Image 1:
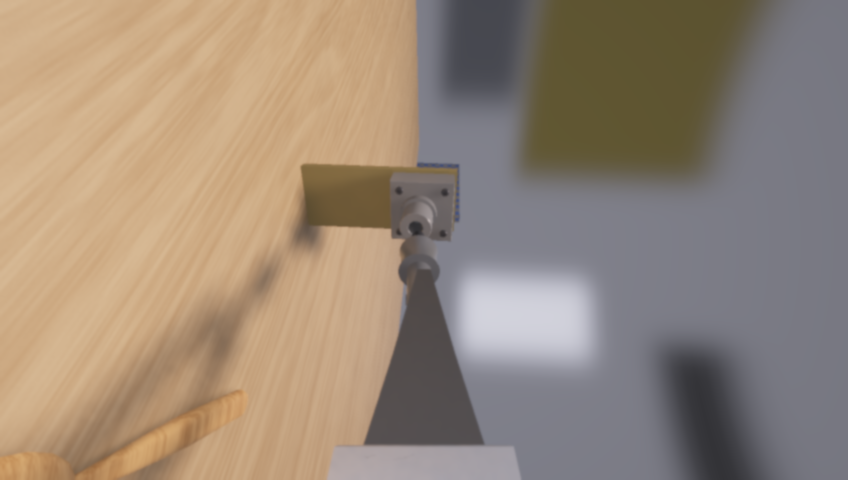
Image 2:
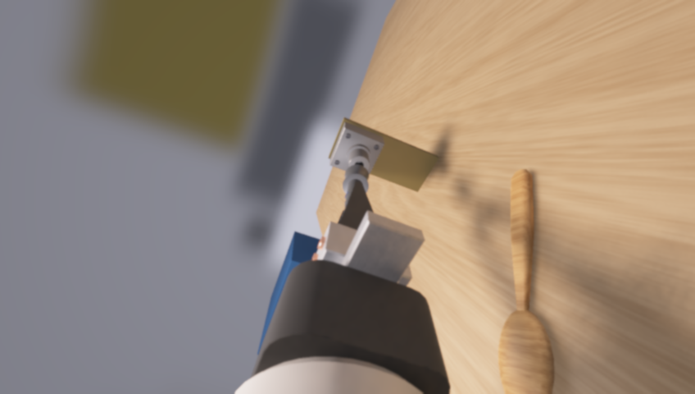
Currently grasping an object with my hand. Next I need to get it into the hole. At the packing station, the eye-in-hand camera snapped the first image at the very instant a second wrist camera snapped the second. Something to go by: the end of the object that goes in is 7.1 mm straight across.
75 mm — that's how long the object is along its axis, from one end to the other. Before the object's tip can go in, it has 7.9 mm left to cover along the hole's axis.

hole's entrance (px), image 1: [415, 228]
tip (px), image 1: [418, 236]
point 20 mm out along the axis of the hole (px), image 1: [412, 245]
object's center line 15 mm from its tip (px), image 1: [418, 251]
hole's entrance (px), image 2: [359, 165]
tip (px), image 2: [357, 168]
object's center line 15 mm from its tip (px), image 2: [356, 175]
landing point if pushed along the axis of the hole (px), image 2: [357, 163]
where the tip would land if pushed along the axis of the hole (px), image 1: [419, 230]
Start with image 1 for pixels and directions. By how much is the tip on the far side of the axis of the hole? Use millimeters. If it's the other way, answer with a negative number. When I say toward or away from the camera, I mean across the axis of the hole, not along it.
0.8
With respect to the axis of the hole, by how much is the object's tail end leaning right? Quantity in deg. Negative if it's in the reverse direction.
5
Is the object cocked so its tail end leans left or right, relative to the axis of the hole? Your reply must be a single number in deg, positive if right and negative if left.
5
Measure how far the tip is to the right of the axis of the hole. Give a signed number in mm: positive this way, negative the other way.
2.1
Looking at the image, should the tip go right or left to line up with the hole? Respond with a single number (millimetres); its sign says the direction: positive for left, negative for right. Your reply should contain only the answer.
2.1
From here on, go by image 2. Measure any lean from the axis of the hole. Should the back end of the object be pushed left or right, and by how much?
Right, 4°
